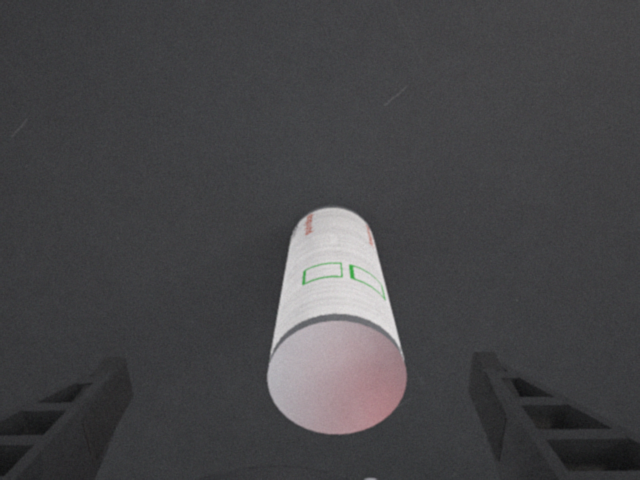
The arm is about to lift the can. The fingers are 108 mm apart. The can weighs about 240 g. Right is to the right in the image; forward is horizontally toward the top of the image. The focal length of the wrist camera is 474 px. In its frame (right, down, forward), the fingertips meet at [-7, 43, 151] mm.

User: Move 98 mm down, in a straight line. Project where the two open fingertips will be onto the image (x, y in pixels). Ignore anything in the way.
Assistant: [203, 253] and [415, 249]

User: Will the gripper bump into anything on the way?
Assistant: Yes.
